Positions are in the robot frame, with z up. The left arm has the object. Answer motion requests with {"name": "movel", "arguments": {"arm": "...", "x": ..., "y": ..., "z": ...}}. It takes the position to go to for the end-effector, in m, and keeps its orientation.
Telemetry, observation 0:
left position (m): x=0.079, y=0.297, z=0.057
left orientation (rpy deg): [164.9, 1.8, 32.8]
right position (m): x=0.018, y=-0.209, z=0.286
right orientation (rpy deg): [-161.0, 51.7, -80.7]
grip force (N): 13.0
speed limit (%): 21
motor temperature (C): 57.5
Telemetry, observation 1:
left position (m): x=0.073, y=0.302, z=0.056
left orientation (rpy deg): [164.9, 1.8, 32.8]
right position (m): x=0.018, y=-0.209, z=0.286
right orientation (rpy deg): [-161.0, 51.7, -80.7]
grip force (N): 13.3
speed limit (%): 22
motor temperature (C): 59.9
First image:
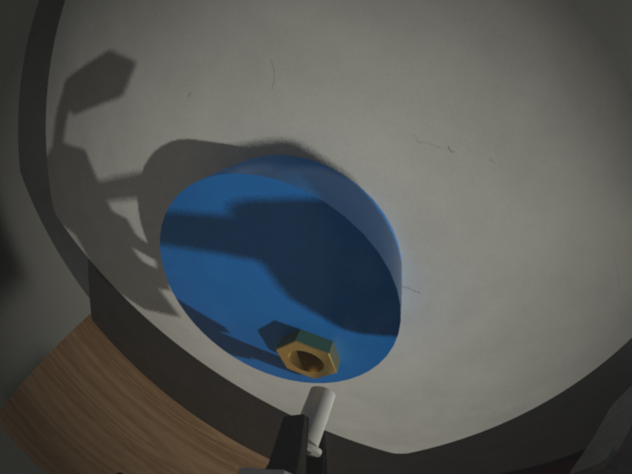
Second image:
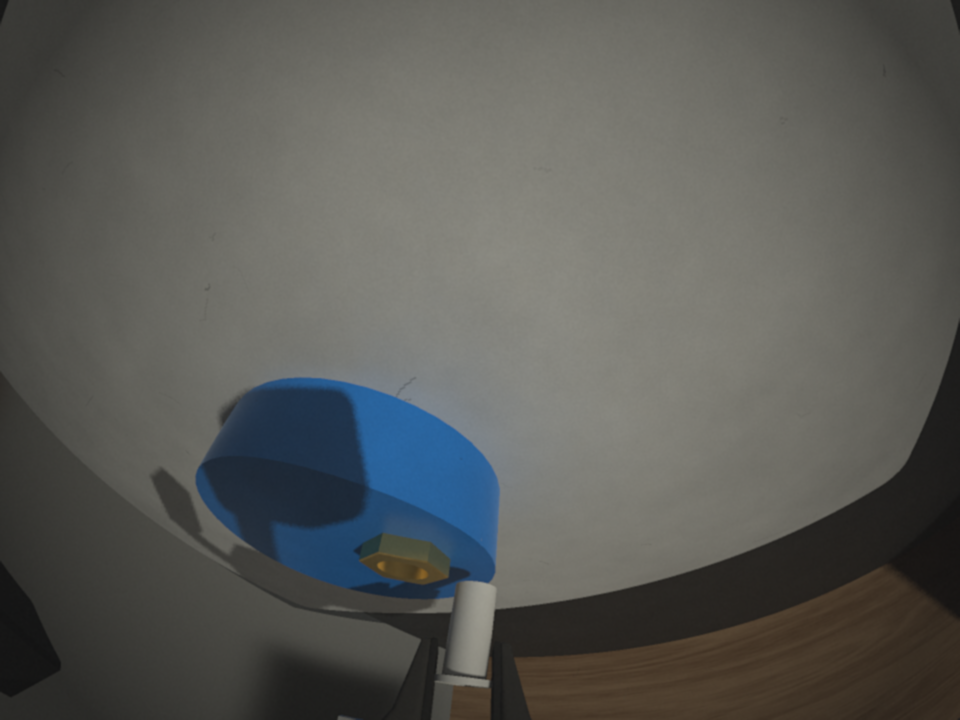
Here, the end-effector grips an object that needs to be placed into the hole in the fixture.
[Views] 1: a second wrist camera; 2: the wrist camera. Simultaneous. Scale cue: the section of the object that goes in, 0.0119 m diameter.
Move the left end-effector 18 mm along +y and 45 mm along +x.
{"name": "movel", "arguments": {"arm": "left", "x": 0.118, "y": 0.320, "z": 0.056}}
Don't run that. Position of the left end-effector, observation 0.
x=0.079, y=0.297, z=0.057
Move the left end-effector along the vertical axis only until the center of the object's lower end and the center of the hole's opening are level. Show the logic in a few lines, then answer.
Now at x=0.073, y=0.302, z=0.056
Move by x=0.000, y=0.000, z=-0.002
x: 0.073 + 0.000 = 0.073
y: 0.302 + 0.000 = 0.302
z: 0.056 - 0.002 = 0.054
Answer: {"name": "movel", "arguments": {"arm": "left", "x": 0.073, "y": 0.302, "z": 0.054}}
